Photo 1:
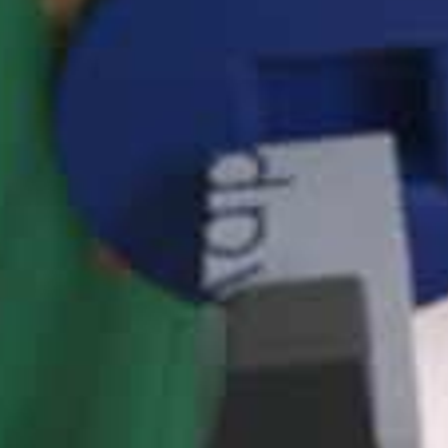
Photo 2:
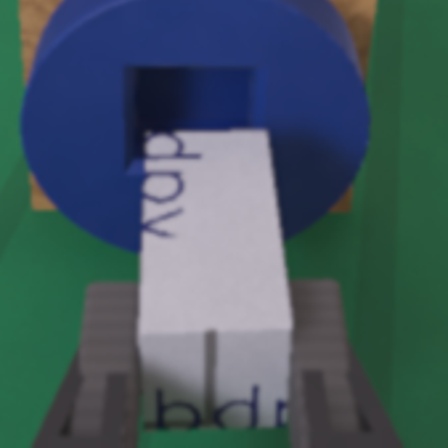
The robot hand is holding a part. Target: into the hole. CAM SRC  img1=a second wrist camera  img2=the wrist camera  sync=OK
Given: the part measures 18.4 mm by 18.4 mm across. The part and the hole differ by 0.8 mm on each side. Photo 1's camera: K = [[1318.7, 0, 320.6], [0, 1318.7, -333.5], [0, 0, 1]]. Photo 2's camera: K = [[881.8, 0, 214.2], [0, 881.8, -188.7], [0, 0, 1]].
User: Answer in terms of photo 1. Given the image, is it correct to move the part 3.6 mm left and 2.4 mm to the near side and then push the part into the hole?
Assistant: No. That move goes the wrong way. Shift the part 3.6 mm right and 2.4 mm to the near side. Then slide it straight in.
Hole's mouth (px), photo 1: (343, 134)
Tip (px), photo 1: (313, 208)
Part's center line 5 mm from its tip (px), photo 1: (314, 246)
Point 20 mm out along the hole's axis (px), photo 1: (350, 281)
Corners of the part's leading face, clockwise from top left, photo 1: (214, 152), (391, 132), (407, 262), (239, 279)
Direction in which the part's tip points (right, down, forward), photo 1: [-0.02, -0.41, 0.91]
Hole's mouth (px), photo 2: (193, 122)
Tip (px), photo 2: (206, 177)
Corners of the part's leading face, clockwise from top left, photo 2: (147, 133), (266, 130), (262, 218), (149, 221)
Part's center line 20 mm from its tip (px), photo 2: (211, 288)
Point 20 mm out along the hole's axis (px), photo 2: (193, 220)
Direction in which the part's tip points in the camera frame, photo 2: [-0.04, -0.39, 0.92]
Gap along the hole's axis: 8.2 mm
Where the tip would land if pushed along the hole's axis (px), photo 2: (206, 139)
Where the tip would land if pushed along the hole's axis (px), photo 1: (312, 152)
